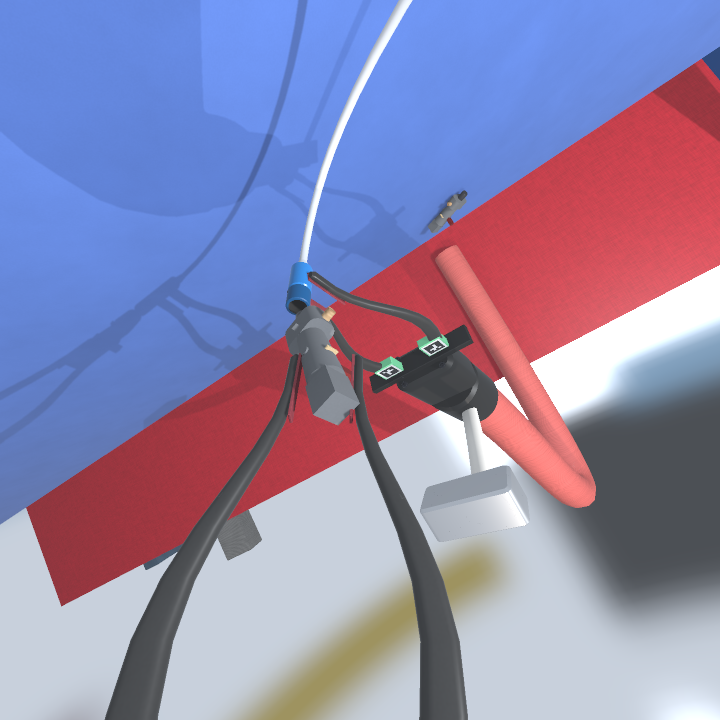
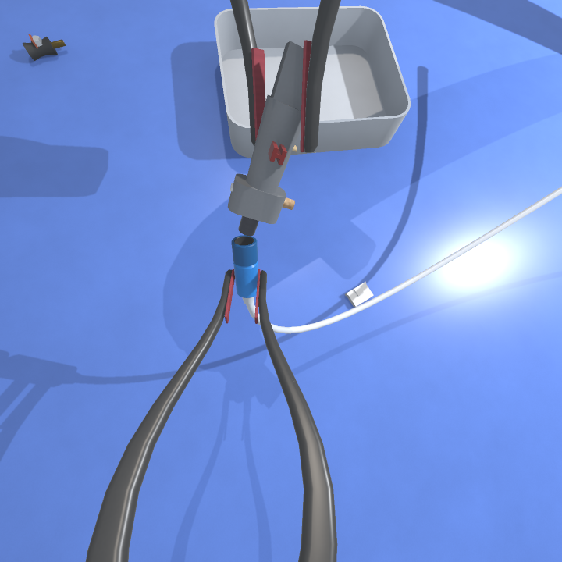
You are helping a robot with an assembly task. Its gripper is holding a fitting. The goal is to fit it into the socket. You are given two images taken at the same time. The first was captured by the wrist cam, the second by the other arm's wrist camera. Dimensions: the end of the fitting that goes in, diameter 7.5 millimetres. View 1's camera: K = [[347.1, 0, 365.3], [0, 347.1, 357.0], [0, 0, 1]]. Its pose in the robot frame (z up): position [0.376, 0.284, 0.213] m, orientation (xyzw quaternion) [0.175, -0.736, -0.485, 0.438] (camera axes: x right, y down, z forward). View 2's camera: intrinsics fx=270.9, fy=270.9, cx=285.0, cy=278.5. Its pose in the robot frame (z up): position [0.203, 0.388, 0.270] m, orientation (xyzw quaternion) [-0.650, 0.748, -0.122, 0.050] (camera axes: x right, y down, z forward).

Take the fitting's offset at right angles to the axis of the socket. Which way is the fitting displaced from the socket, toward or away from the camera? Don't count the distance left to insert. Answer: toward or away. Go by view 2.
toward
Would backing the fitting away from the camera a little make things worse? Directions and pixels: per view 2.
No
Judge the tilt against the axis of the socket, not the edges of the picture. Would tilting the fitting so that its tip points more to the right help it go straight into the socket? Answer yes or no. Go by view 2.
yes
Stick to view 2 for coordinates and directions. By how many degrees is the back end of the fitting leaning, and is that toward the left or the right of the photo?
19.3°, toward the right.
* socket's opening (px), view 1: (297, 307)
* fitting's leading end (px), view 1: (303, 316)
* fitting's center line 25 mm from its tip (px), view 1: (313, 344)
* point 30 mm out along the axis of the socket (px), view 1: (292, 352)
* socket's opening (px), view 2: (244, 240)
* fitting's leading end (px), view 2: (246, 231)
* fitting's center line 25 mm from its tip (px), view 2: (264, 177)
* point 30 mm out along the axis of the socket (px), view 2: (239, 173)
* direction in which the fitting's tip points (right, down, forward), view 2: [-0.36, 0.76, 0.54]
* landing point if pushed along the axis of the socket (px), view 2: (247, 243)
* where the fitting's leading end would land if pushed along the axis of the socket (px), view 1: (304, 308)
